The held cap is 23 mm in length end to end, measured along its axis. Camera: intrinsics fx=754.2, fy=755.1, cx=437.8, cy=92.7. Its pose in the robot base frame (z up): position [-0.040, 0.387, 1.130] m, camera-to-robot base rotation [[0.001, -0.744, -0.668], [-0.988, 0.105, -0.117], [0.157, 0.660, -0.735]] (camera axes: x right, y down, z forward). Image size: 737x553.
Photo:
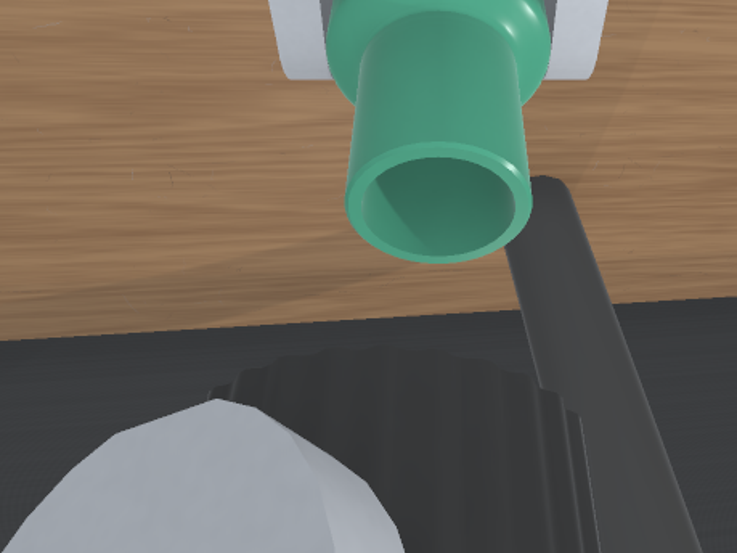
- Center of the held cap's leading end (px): [388, 456]
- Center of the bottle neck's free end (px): [438, 210]
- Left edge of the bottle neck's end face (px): [344, 208]
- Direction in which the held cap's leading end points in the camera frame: [0.00, -0.64, 0.77]
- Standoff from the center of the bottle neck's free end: 21 mm
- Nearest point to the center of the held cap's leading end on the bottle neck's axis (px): [438, 491]
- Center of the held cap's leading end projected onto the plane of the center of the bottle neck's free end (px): [402, 168]
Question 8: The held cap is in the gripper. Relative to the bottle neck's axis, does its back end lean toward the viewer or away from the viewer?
Toward
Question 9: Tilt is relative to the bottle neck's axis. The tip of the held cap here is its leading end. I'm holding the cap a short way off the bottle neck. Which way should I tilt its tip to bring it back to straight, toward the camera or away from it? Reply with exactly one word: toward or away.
toward
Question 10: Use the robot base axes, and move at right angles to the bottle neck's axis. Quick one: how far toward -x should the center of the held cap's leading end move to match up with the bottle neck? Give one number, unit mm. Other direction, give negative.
5
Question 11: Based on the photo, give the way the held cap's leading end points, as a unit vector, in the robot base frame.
[-0.04, -0.16, -0.99]
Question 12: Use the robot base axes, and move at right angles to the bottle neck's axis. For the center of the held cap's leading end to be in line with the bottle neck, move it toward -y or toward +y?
-y
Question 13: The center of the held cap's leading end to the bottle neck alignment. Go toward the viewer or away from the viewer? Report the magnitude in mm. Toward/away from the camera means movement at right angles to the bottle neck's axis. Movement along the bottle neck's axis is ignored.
5 mm away
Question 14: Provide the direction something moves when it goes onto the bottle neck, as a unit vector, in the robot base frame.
[0.00, -0.16, -0.99]
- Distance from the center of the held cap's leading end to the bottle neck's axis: 6 mm
